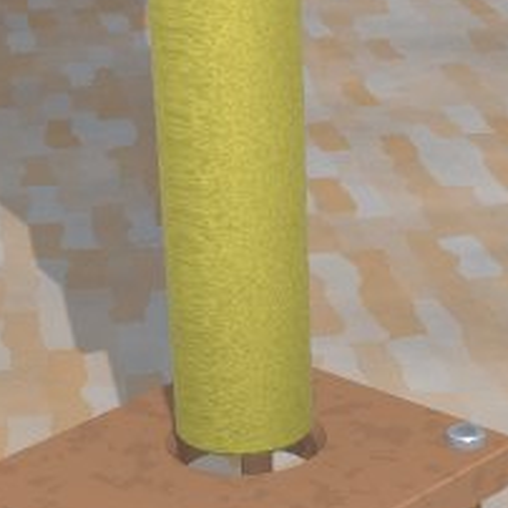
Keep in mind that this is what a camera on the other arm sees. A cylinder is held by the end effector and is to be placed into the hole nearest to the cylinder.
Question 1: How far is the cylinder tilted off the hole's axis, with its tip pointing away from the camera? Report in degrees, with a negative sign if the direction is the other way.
-2
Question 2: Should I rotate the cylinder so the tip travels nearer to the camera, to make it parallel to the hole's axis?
no
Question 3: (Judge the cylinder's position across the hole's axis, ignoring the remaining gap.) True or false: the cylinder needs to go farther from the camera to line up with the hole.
False
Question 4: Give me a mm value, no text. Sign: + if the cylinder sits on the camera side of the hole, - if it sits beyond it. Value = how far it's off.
-1.3
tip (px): (244, 431)
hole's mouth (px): (245, 438)
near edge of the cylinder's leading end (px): (245, 456)
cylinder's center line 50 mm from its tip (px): (228, 77)
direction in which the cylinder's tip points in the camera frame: [0.06, 0.87, 0.49]
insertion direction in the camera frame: [0.05, 0.85, 0.52]
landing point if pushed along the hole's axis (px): (244, 434)
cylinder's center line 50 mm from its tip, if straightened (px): (232, 80)
